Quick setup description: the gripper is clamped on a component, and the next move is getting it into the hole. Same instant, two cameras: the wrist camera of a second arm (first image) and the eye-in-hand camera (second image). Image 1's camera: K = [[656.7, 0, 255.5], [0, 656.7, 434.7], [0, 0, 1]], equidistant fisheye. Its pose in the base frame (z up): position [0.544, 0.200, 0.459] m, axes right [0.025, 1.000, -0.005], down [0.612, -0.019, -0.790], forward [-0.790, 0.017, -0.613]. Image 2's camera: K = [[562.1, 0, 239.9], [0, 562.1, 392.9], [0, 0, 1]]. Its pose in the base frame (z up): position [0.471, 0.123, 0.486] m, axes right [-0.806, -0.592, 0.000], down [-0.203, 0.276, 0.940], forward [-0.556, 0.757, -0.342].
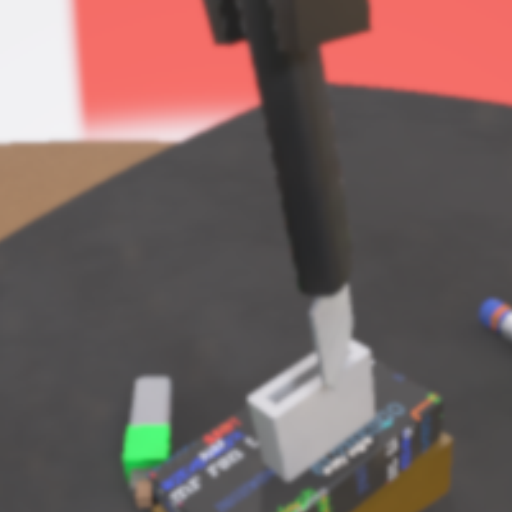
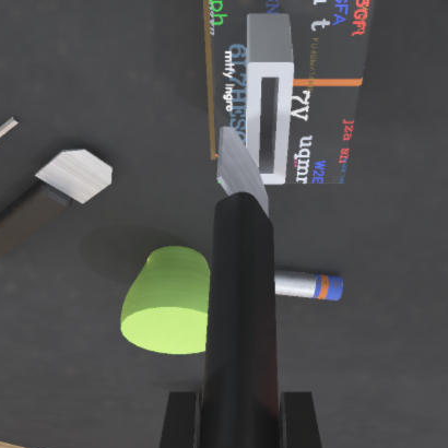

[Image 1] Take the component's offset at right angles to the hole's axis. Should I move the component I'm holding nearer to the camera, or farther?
I should move it farther.
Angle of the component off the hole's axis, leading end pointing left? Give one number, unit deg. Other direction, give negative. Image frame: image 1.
-1
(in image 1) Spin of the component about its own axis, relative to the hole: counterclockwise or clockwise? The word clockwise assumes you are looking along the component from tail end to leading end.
Counterclockwise
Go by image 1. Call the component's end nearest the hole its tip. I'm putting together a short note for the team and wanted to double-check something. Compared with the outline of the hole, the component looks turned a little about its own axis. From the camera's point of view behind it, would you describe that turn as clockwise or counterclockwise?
Counterclockwise
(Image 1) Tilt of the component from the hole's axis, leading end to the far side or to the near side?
Far side
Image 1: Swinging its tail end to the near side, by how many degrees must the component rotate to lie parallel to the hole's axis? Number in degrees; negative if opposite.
-2
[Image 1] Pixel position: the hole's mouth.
(310, 374)
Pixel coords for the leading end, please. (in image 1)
(340, 372)
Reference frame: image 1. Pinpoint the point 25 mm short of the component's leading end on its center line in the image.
(329, 298)
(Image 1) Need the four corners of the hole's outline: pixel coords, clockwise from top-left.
(265, 397), (341, 345), (353, 352), (275, 405)
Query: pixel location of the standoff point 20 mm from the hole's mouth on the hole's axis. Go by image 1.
(300, 315)
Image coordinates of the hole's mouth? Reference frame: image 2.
(268, 129)
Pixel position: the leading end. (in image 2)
(245, 148)
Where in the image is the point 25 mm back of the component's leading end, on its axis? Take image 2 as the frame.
(244, 203)
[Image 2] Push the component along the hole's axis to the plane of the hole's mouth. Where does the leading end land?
(245, 147)
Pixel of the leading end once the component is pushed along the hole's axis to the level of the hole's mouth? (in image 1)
(340, 373)
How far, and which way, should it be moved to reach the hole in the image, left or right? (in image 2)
6.5 mm right
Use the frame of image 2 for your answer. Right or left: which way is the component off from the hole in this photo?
It's off to the left.
